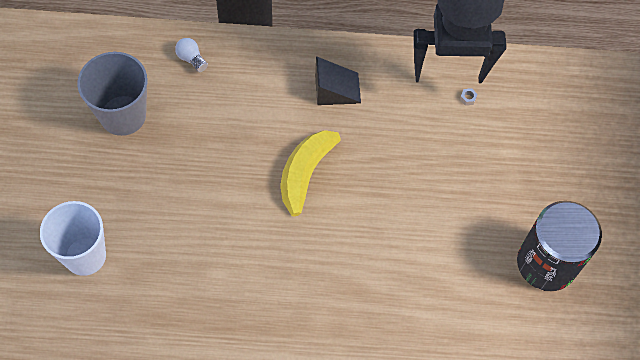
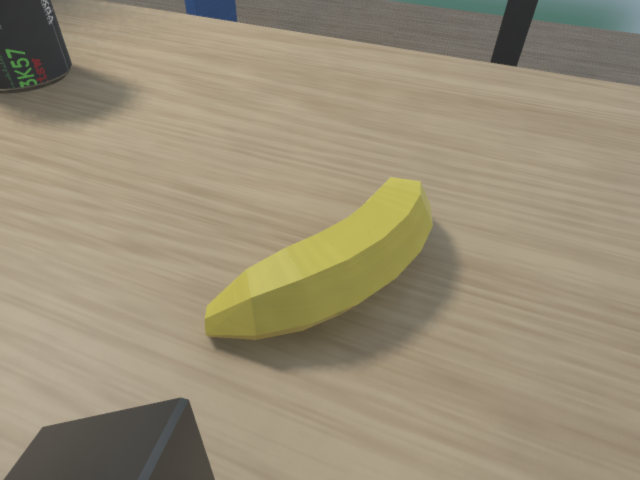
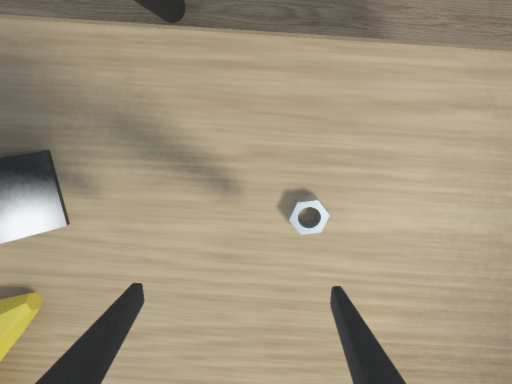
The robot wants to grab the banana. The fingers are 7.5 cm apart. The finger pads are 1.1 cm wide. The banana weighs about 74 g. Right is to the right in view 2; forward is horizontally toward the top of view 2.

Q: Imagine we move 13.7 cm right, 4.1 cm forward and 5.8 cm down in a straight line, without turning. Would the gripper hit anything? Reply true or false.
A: true
